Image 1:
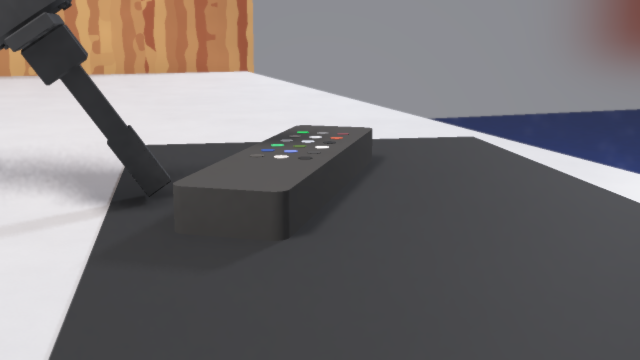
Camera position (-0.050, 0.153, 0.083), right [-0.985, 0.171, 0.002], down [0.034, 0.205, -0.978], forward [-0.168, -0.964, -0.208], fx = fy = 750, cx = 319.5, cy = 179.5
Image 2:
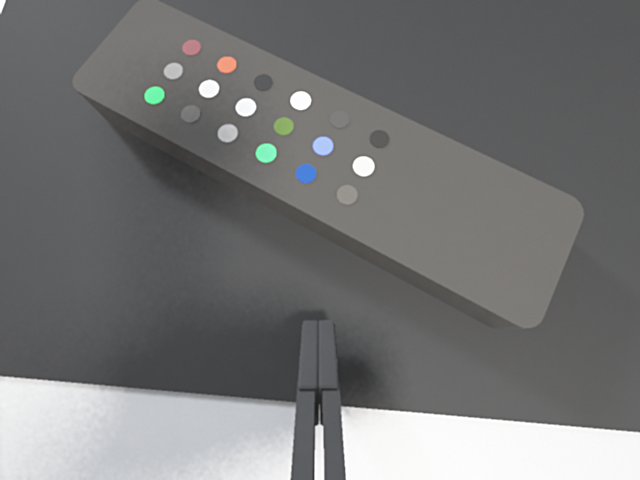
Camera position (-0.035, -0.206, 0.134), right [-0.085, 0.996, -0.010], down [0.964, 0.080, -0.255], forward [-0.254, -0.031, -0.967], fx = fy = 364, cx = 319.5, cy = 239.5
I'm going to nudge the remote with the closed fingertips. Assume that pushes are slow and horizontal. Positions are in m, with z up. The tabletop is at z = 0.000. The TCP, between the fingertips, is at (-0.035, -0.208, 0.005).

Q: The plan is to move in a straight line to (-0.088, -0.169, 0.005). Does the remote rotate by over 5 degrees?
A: Yes.
